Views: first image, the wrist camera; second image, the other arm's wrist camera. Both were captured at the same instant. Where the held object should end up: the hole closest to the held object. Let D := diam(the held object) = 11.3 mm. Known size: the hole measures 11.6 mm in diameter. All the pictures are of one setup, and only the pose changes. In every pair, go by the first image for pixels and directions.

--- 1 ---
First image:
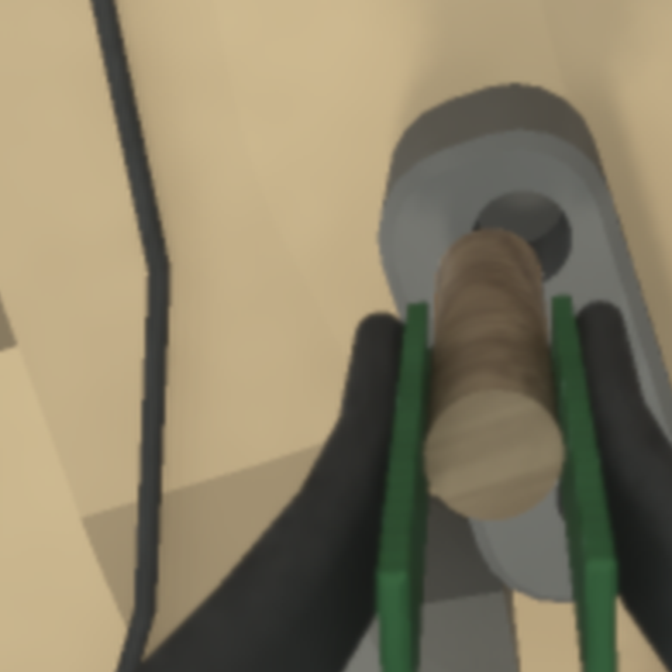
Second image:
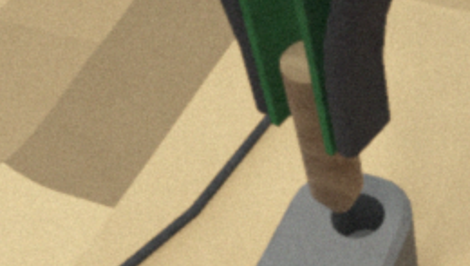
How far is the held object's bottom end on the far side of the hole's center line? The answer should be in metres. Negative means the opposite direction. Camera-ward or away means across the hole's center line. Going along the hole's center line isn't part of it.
0.001
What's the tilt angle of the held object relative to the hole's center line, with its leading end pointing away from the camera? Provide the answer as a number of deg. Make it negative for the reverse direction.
0
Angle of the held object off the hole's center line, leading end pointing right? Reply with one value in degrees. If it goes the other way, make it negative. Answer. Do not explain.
0
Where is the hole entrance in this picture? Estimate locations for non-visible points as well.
(521, 239)
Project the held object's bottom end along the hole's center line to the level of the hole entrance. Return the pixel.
(488, 247)

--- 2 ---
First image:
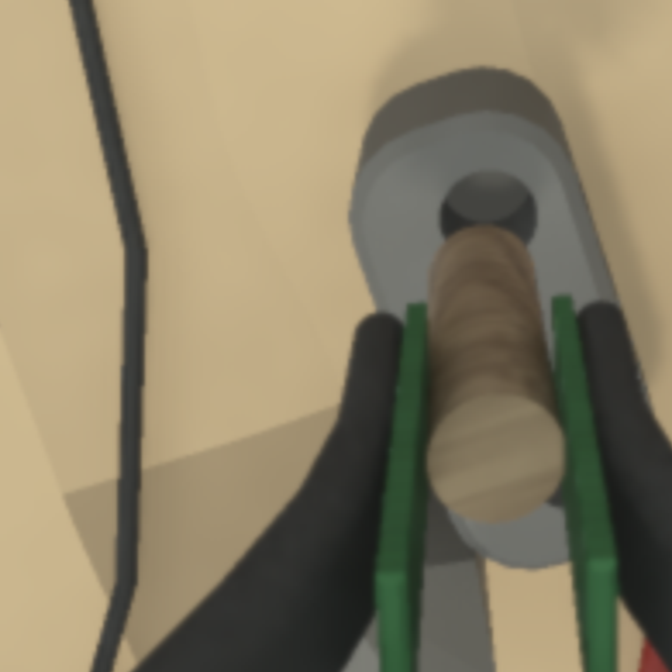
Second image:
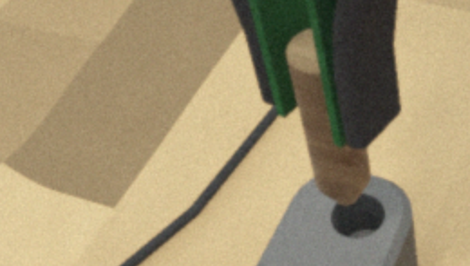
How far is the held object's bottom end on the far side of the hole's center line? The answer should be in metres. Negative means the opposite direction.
0.001
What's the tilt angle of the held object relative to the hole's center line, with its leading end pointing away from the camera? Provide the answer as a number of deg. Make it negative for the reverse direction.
-1
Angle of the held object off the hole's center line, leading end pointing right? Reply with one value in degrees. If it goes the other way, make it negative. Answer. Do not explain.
-1
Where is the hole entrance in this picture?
(488, 217)
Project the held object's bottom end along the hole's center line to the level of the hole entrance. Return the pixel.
(478, 226)

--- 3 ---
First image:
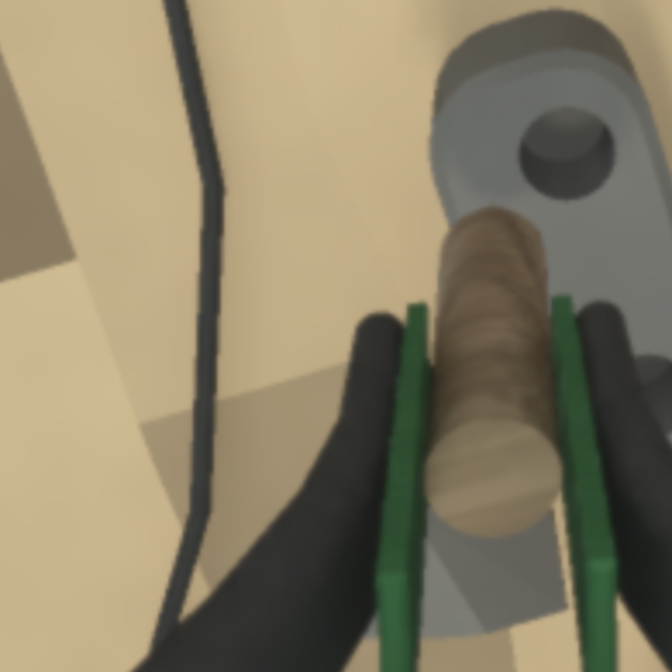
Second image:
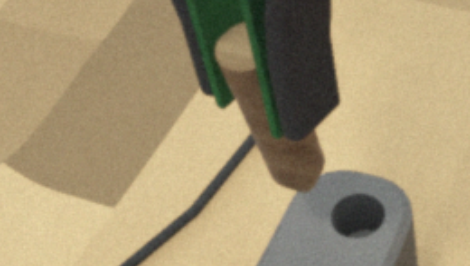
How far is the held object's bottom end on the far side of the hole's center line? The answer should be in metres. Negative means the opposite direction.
0.004
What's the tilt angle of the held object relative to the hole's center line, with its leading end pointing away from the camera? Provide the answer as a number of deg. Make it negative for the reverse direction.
-6
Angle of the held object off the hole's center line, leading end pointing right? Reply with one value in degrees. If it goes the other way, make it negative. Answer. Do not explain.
1
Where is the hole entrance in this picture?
(567, 154)
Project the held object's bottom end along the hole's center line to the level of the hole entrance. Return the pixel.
(491, 193)

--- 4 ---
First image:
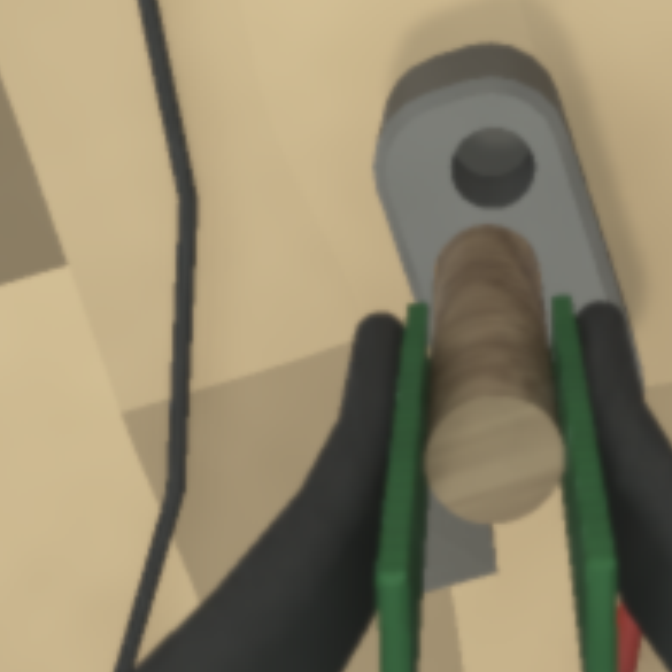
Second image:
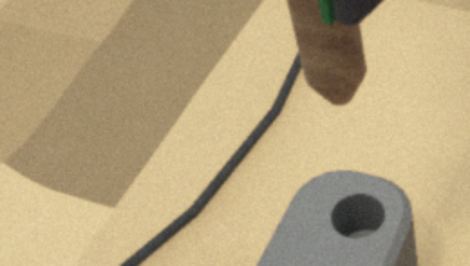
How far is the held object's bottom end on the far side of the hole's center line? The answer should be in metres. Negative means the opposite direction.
-0.002
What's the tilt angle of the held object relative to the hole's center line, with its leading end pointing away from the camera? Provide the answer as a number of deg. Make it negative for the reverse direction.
-2
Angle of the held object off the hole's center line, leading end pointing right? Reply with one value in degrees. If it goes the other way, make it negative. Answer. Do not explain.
0
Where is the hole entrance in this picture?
(493, 168)
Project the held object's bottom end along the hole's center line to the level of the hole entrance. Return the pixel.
(483, 153)
